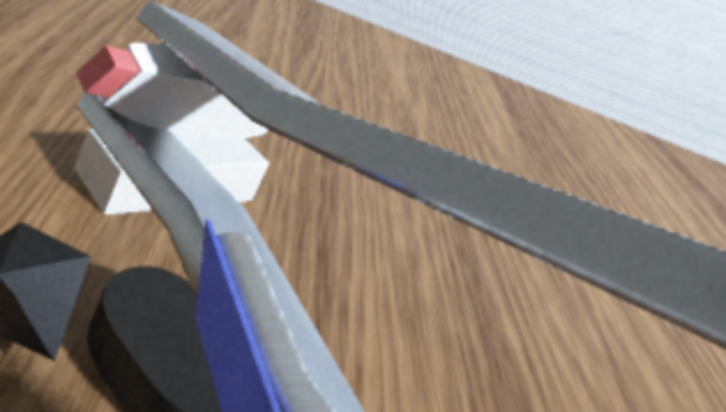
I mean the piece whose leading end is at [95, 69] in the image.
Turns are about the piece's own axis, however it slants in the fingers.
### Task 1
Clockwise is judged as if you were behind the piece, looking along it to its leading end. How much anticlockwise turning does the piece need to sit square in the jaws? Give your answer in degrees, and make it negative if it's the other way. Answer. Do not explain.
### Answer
-17
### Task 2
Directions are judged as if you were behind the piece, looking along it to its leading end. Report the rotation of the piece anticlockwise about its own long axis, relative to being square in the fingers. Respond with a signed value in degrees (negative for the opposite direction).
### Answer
17
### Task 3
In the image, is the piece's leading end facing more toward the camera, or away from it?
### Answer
toward
